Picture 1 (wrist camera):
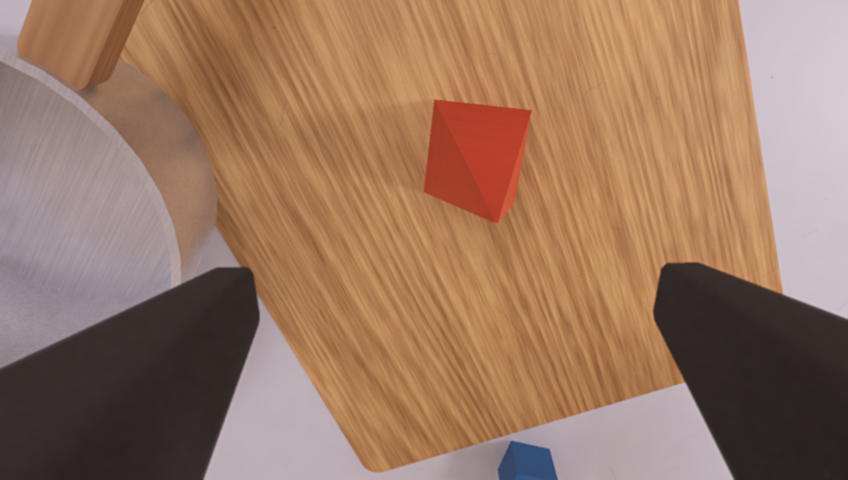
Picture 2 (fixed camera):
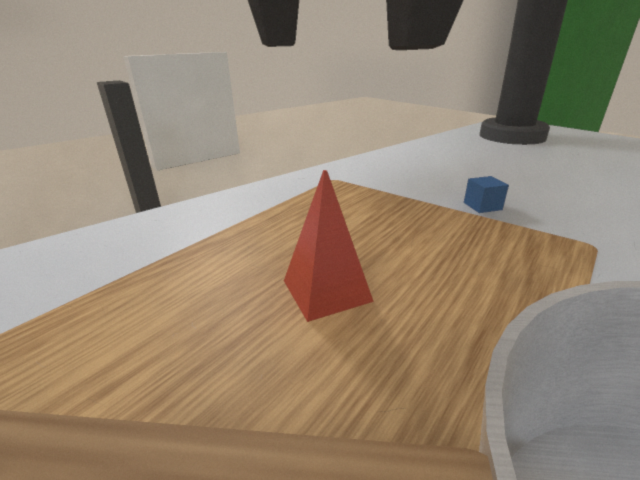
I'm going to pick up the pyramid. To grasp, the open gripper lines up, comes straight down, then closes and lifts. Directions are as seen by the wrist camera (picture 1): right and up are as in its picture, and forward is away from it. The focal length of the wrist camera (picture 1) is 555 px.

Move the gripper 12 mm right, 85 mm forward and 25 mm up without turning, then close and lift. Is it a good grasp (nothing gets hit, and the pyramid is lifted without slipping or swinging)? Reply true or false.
true

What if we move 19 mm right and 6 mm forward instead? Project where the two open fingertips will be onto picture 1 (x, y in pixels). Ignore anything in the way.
(347, 291) and (727, 287)

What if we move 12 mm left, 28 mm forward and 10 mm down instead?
(243, 321) and (567, 317)

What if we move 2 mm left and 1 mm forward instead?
(247, 294) and (644, 290)

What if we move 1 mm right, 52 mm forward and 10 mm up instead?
(310, 244) and (590, 241)
